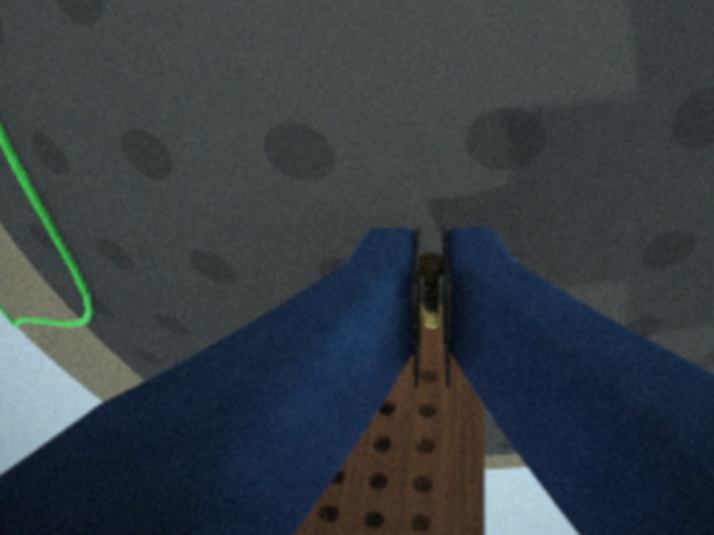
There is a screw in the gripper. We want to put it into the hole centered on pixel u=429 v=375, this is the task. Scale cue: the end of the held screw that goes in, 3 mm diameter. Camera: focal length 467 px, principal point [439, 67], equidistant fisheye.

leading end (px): [431, 323]
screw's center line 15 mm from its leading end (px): [431, 286]
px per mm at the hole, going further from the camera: 3.8
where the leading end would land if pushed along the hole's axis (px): [433, 346]
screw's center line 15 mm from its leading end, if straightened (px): [428, 285]
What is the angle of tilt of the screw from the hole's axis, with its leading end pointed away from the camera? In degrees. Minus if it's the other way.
1
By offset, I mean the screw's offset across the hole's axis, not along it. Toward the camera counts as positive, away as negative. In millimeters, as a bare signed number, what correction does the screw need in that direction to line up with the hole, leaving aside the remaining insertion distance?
7.9
